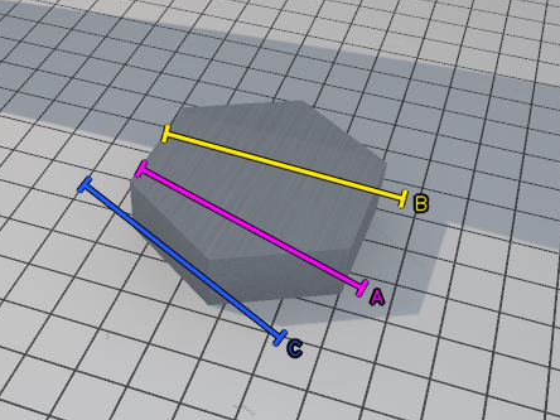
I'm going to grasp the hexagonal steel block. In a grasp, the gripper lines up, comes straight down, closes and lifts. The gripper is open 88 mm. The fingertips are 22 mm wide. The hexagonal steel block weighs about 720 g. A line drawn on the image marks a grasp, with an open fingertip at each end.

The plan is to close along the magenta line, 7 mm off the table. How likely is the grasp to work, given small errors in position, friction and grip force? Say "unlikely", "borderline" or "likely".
likely
